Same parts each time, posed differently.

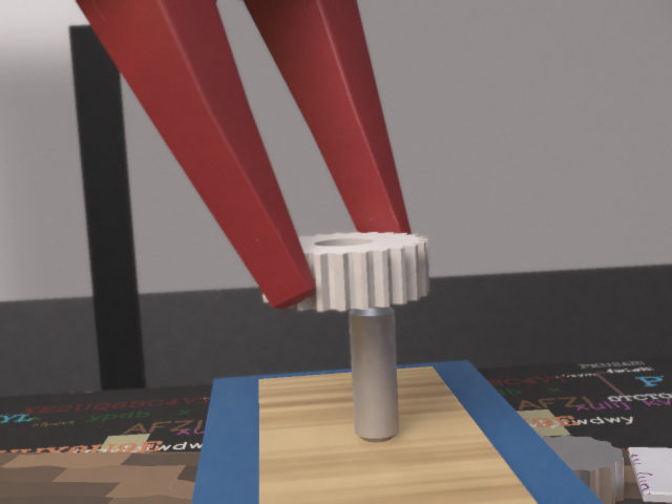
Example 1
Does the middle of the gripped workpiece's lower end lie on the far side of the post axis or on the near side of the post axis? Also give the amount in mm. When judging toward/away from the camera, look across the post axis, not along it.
near side, 8 mm
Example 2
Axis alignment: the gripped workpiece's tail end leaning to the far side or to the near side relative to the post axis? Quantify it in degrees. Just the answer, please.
0.0 degrees
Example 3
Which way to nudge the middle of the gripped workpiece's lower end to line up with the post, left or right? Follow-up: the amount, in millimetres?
right, 6 mm
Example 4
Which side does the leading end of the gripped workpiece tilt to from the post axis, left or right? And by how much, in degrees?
0.0 degrees
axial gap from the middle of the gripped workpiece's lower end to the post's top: 5 mm

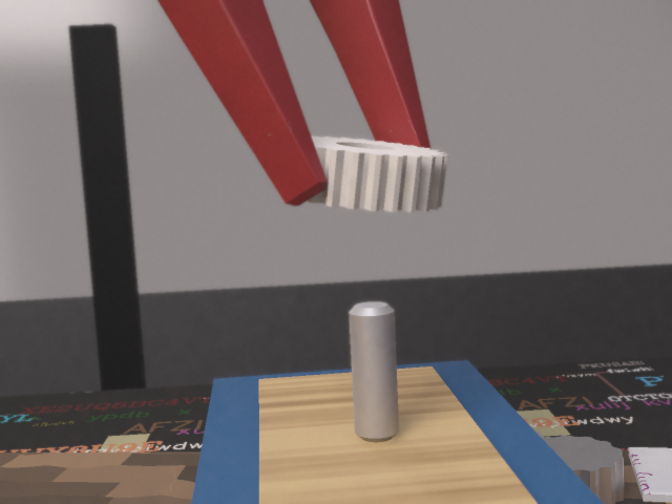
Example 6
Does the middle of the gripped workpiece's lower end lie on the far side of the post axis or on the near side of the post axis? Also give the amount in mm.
near side, 2 mm
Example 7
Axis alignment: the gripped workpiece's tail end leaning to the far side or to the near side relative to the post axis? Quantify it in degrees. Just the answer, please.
near side, 4.0 degrees
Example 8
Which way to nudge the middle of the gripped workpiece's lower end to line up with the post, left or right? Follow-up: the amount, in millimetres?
right, 2 mm
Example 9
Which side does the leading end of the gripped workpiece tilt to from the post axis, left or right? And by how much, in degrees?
left, 8.4 degrees
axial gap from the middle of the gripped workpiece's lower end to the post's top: 27 mm

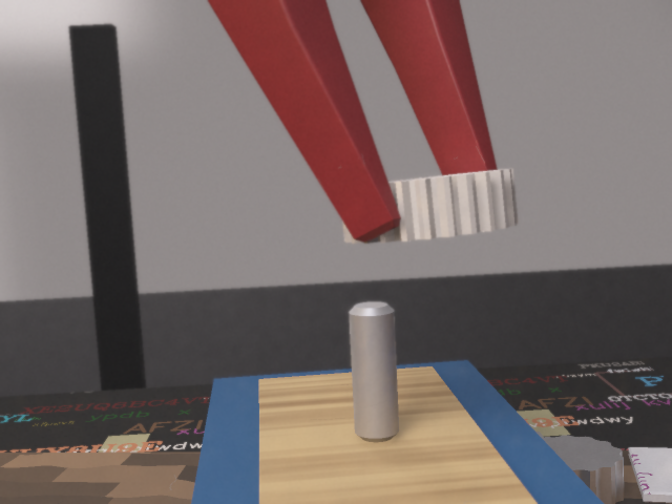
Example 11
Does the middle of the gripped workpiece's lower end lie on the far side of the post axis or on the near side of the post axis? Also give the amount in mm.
near side, 13 mm
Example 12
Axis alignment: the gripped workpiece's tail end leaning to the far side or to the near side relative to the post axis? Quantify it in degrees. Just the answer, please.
far side, 2.8 degrees
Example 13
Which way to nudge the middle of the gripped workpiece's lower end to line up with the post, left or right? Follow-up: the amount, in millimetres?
left, 14 mm
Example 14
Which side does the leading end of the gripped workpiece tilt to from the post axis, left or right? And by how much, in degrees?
right, 3.6 degrees
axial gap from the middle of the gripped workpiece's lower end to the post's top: 19 mm

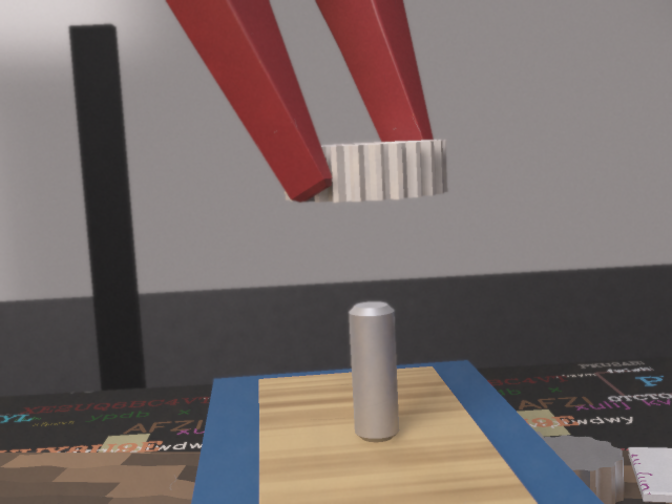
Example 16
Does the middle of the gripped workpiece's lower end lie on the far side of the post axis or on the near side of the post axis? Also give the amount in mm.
0 mm
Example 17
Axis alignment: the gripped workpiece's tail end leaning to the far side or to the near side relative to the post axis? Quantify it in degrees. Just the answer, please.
0.0 degrees
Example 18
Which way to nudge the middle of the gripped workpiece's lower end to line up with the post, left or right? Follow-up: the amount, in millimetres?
0 mm
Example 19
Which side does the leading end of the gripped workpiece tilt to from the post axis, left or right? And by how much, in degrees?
0.0 degrees
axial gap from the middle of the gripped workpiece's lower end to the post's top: 27 mm

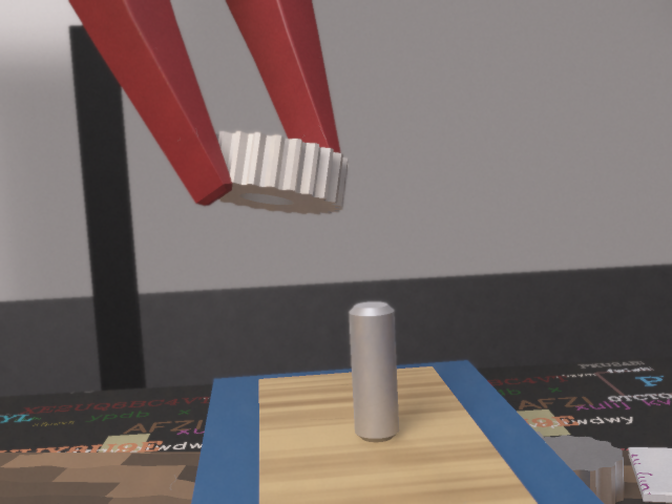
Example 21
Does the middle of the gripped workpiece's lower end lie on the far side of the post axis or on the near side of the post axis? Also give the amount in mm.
far side, 12 mm
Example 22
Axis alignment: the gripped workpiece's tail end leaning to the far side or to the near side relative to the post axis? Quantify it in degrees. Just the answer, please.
far side, 13.9 degrees
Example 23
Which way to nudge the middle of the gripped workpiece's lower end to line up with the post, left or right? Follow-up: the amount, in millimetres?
right, 24 mm
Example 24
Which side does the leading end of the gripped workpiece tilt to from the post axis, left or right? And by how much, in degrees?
left, 10.5 degrees
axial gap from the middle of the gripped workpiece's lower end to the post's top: 26 mm

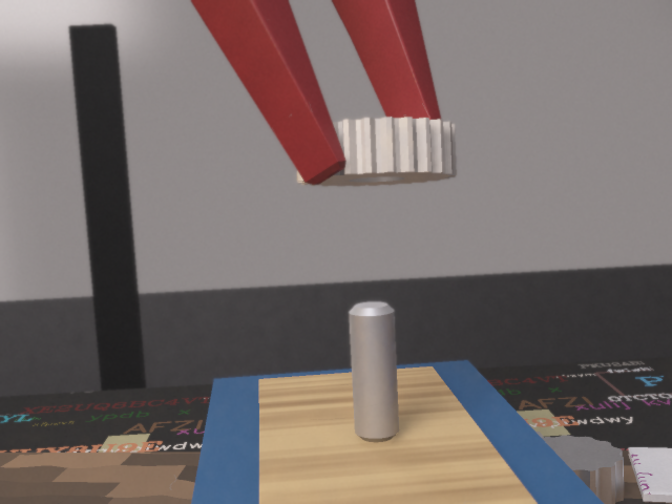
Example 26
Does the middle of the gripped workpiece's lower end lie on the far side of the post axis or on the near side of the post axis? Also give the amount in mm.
far side, 4 mm
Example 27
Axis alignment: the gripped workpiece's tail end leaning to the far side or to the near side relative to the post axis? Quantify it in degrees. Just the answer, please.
far side, 7.9 degrees
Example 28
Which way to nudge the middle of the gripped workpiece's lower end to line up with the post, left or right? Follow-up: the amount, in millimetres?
left, 3 mm
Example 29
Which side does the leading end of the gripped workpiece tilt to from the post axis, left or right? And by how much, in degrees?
left, 0.4 degrees
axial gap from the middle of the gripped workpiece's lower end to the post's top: 30 mm

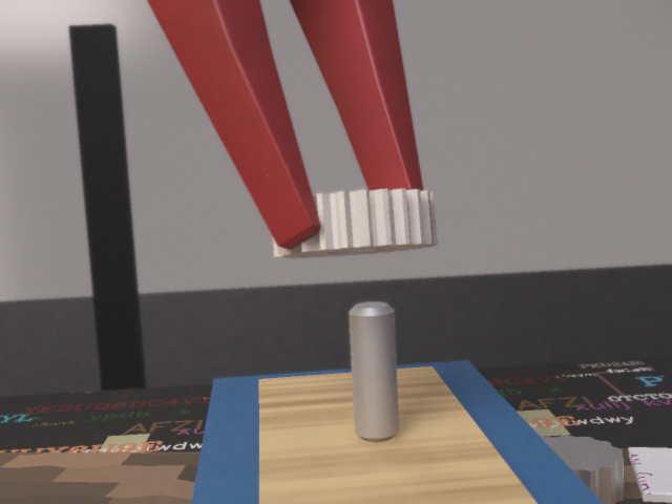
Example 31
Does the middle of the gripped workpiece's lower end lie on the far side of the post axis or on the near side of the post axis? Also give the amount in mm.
near side, 4 mm
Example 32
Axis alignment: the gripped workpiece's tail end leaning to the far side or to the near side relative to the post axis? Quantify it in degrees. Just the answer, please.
far side, 10.6 degrees
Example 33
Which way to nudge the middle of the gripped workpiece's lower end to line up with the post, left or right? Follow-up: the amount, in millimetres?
right, 3 mm
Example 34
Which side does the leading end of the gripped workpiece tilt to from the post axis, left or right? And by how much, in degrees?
right, 1.6 degrees
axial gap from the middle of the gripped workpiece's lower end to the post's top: 14 mm

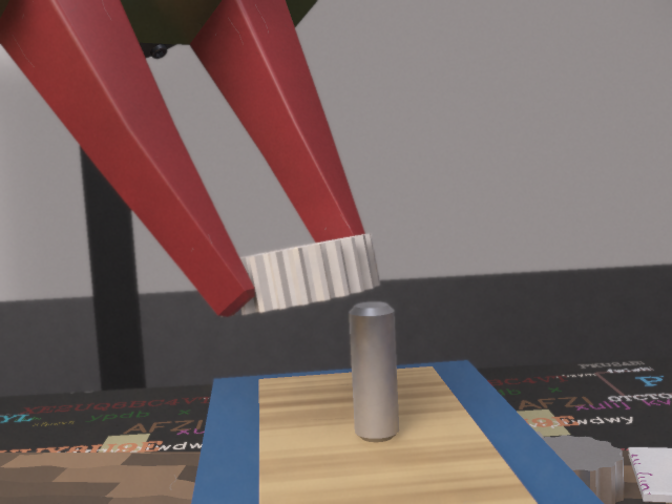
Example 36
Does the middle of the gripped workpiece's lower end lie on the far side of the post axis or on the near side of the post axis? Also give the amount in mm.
near side, 6 mm
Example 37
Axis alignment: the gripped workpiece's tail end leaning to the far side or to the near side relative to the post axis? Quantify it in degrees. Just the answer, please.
far side, 6.5 degrees
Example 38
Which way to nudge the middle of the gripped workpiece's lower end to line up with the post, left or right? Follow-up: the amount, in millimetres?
right, 17 mm
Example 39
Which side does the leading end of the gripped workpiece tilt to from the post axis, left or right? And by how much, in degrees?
right, 7.7 degrees
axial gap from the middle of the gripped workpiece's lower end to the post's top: 4 mm
